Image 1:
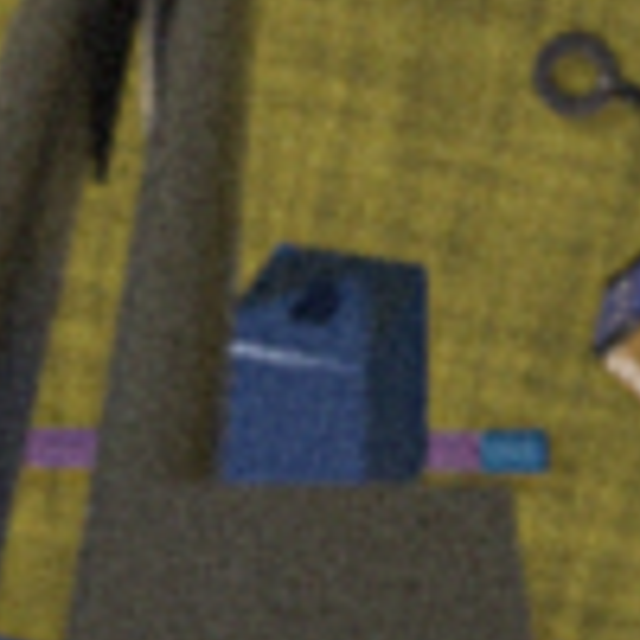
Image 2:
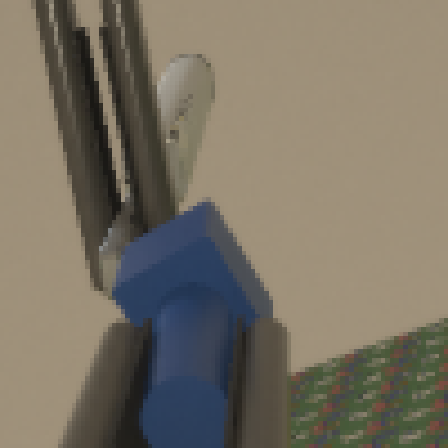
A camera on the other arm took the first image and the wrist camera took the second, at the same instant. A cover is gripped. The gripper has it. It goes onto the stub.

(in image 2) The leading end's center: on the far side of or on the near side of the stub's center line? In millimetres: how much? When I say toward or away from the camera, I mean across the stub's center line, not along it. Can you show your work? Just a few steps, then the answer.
Image 2: leading end at (198, 276), stub at (113, 277)
Image 1: leading end at (320, 301), stub at (172, 251)
Let g be the gap along the axis, d the offset away from image 2's camera, and s the offset to the right in image 2
s ≈ 10.4 mm
In image 2 it looks -4.0 mm out along the axis: 0.29 g + 0.95 d - 0.09 s = -4.0
In image 1 it looks 4.4 mm out along the axis: 0.86 g - 0.47 d - 0.2 s = 4.4
Solving: g = 4.9 mm, d = -4.7 mm
Answer: Near side, 4.7 mm
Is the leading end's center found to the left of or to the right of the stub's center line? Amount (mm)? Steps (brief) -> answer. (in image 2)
Leading end at (198, 276), stub at (113, 277)
Gap along the axis ≈ 4.9 mm
Pushed straight on, it lands at (200, 266)
Its miss has a component of 80.3 px right
Scale that way ≈ 7.72 px/mm
Offset = 80.3 / 7.72 = 10.4 mm
Answer: Right, 10.4 mm
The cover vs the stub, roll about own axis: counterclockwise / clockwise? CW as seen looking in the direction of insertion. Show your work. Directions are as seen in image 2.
Across its leading end, its midline runs from (153, 302) to (243, 250)
Matched to the stub, that would run from (147, 286) to (249, 267)
So it's rolled about 20° counterclockwise
Answer: Counterclockwise
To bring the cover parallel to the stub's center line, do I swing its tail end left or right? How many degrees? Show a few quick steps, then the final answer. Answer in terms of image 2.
Leading end at (198, 276)
50 mm back along its center line: (188, 417)
If it were straight, that would be at (171, 419)
The difference has a component of 15.9 px right
At about 10.54 px/mm, that's 15.9 / 10.54 = 1.5 mm
Its tail end leans asin(1.5 / 50) = 2° that way, so its leading end points left
Answer: Left, 2°
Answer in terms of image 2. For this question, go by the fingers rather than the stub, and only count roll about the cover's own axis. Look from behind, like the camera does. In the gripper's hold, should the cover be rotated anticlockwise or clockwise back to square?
It should be rotated clockwise by 28 degrees.
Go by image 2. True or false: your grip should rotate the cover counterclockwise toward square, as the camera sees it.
False
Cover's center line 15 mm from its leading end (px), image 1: (325, 456)
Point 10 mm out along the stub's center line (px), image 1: (176, 359)
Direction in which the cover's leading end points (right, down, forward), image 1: [-0.03, -0.92, -0.38]
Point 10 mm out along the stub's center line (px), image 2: (104, 299)
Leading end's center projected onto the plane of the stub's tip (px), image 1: (320, 248)
